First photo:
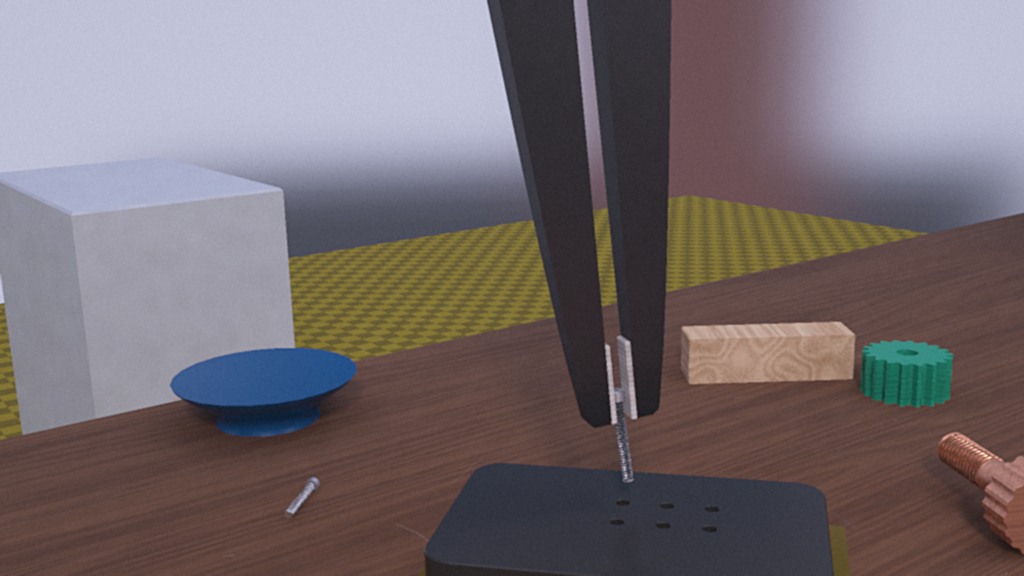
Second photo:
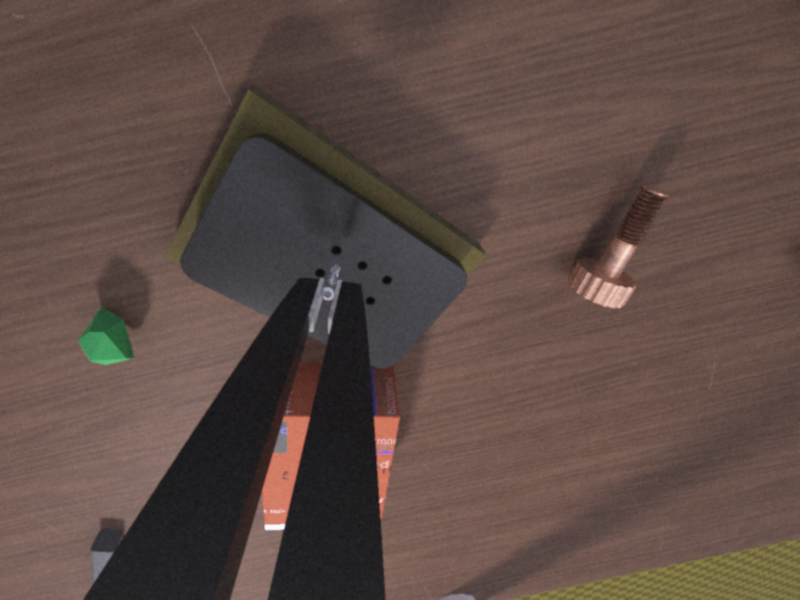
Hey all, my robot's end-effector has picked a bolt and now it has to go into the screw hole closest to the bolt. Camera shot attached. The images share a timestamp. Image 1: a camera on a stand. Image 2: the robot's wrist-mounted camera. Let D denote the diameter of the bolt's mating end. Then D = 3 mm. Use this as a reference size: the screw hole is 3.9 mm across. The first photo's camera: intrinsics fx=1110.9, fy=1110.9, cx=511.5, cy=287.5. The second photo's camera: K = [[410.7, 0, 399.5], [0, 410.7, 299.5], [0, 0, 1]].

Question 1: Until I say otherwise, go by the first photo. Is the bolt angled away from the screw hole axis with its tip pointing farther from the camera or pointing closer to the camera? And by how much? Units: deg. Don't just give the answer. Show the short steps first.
If it were straight, the bolt would be seen about 66° from end-on
It's seen about 73° from end-on
Its tail end leans 73 - 66 = 7° farther from the camera, so its tip points closer to the camera
Final answer: 7 degrees closer
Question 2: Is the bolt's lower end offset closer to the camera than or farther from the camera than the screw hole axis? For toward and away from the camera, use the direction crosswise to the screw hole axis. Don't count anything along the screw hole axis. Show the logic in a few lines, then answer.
The first photo: tip at (628, 480), screw hole at (622, 502)
The second photo: tip at (335, 267), screw hole at (336, 250)
Let g be the gap along the axis, d the offset away from the first photo's camera, and s the offset to the right in the first photo
s ≈ 1.5 mm
In the first photo it looks 5.9 mm out along the axis: 0.91 g + 0.42 d = 5.9
In the second photo it looks 6.7 mm out along the axis: 0.44 g - 0.83 d + 0.33 s = 6.7
Solving: g = 8.0 mm, d = -3.2 mm
Final answer: closer
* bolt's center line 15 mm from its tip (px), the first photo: (621, 428)
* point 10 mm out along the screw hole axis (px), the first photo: (622, 469)
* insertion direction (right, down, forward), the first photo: [0.02, 0.97, 0.24]
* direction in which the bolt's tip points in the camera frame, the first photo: [0.15, 0.98, 0.12]
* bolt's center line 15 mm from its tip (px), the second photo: (331, 282)
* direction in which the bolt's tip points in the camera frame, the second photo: [-0.04, -0.40, 0.91]
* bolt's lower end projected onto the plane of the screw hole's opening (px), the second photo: (336, 258)
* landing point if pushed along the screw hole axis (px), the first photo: (628, 507)
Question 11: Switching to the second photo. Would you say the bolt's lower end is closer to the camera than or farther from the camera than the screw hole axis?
farther
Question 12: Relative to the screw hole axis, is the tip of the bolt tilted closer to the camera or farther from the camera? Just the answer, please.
farther
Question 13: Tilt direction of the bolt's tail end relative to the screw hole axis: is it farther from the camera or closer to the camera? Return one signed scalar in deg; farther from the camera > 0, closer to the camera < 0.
-9
